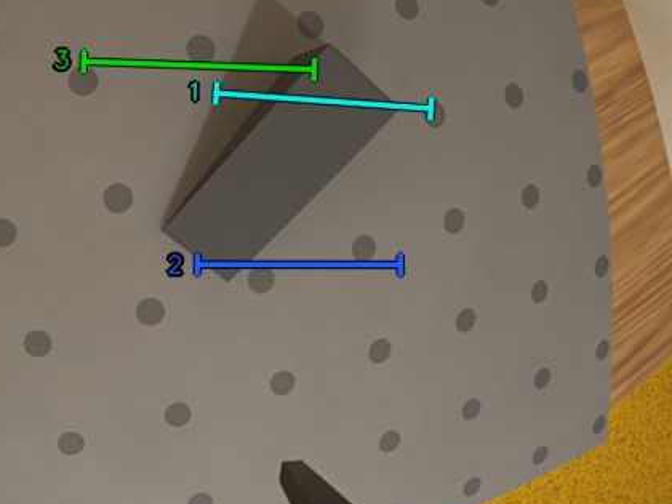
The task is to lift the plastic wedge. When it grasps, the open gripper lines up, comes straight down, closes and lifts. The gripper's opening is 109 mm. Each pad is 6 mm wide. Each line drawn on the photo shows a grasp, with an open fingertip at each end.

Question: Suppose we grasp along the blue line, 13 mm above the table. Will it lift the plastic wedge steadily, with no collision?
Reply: No.
